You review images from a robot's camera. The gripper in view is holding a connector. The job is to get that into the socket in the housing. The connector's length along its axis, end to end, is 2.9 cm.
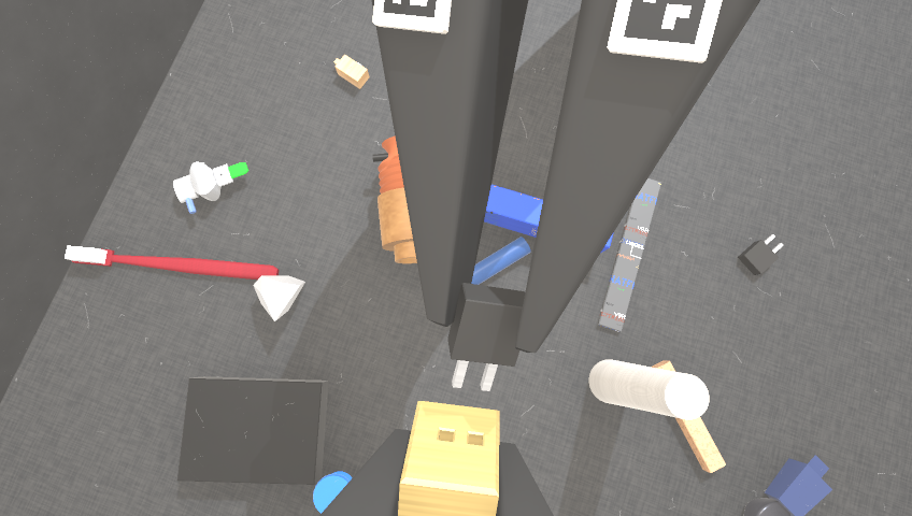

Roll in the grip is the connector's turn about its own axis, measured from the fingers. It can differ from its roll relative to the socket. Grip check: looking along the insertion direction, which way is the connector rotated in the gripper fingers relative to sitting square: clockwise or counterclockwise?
Counterclockwise
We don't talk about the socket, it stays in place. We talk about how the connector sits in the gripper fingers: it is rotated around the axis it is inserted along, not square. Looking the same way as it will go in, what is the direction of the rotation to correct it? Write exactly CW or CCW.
CW
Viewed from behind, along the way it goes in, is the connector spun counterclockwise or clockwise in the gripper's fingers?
counterclockwise
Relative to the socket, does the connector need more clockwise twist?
Yes.
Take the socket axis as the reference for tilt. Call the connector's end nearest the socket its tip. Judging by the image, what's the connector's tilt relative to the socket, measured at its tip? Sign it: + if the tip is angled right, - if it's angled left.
-7°
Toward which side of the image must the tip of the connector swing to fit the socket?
Right
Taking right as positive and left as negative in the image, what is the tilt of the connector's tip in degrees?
-7°
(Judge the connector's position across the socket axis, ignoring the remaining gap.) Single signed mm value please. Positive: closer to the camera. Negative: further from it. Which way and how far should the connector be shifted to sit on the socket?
6
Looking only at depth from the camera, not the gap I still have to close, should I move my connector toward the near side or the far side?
Toward the near side.
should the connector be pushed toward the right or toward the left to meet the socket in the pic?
toward the left
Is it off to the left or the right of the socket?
right
